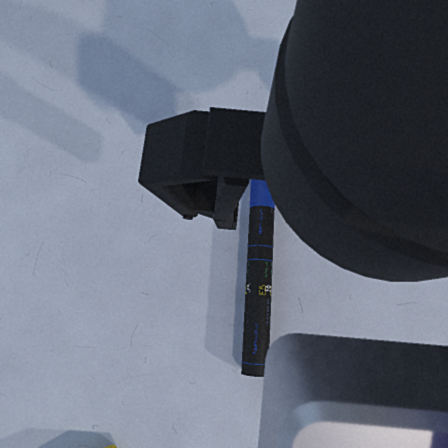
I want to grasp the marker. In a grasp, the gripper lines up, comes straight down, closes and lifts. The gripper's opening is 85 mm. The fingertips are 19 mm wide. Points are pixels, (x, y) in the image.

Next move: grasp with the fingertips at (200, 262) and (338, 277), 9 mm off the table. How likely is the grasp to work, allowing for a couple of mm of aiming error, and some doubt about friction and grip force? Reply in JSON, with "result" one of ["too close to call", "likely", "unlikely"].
{"result": "too close to call"}
